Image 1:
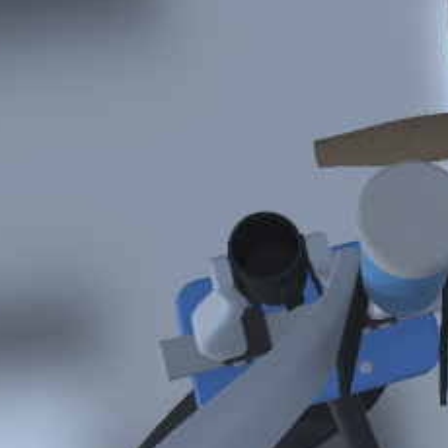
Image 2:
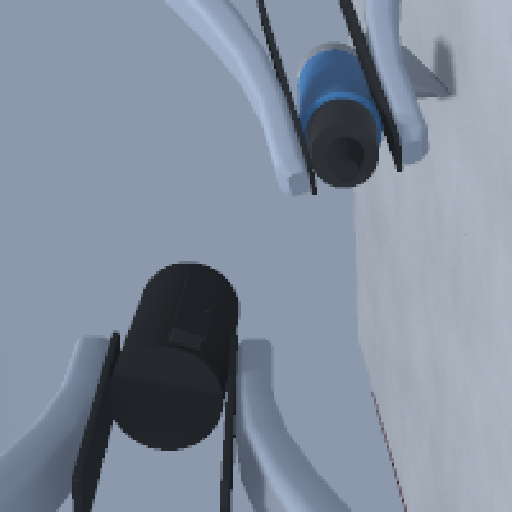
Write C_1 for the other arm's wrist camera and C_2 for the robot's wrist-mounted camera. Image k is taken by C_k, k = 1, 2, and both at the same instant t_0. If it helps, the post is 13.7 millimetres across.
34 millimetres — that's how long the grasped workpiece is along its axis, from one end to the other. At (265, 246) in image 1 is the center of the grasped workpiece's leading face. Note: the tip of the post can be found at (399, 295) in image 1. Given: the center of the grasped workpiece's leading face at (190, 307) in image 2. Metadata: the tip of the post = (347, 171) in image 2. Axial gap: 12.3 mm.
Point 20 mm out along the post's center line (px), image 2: (353, 208)
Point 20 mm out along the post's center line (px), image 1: (397, 308)
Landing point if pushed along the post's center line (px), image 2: (195, 281)
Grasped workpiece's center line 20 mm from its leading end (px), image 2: (176, 357)

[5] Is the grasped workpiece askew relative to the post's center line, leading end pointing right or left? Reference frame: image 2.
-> Right

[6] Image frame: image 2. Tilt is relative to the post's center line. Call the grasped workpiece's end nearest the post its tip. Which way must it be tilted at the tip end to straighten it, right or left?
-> left
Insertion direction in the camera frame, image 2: [0.03, -0.44, 0.90]

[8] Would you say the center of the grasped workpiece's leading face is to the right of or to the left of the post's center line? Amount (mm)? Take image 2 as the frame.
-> 26 mm left

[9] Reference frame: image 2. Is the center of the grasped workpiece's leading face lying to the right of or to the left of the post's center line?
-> Left
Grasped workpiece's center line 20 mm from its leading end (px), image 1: (271, 263)
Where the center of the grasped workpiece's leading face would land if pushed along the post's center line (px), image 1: (258, 234)

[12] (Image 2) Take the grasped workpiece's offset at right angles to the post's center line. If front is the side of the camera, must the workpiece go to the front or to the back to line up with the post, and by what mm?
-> To the front, 21 mm.

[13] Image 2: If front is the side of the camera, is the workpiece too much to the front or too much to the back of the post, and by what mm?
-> Too much to the back, 21 mm.

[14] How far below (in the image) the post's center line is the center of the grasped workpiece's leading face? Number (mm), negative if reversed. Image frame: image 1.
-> -13

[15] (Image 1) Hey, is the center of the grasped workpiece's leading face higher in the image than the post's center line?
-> Yes
